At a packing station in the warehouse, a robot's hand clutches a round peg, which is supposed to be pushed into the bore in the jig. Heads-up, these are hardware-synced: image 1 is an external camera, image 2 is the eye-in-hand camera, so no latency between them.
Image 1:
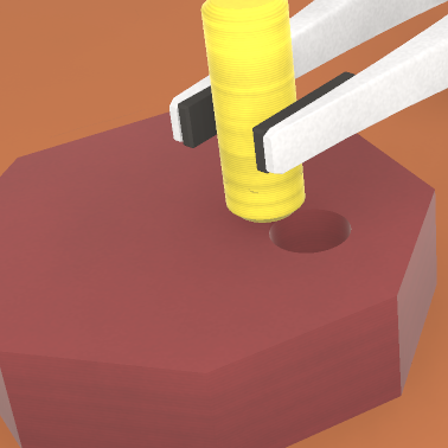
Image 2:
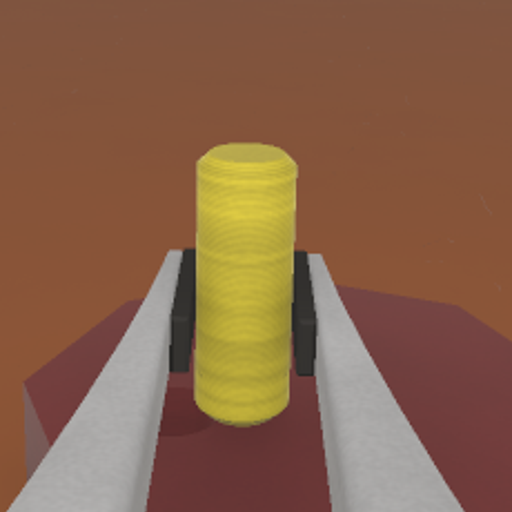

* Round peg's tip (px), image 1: (266, 206)
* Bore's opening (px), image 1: (310, 230)
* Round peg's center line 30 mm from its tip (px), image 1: (249, 50)
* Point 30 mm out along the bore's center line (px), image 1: (296, 72)
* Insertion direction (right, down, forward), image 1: [0.03, 0.82, 0.58]
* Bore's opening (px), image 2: (172, 410)
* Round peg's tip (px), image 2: (241, 407)
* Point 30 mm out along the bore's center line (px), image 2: (173, 221)
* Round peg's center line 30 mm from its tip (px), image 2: (245, 216)
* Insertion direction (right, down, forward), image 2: [-0.03, 0.97, 0.24]
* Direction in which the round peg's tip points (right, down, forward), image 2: [-0.03, 0.97, 0.24]
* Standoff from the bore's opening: 1.2 mm
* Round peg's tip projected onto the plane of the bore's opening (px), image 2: (241, 414)
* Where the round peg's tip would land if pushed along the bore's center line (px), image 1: (267, 212)
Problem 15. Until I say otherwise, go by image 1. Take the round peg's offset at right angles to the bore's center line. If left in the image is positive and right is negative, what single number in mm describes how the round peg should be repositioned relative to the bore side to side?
-7.2 mm
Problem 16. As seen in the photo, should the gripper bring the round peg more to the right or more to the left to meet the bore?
It should bring it more to the right.
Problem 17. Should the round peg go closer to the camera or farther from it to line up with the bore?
Closer
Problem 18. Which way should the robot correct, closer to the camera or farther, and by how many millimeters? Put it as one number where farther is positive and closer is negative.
-7.5 mm
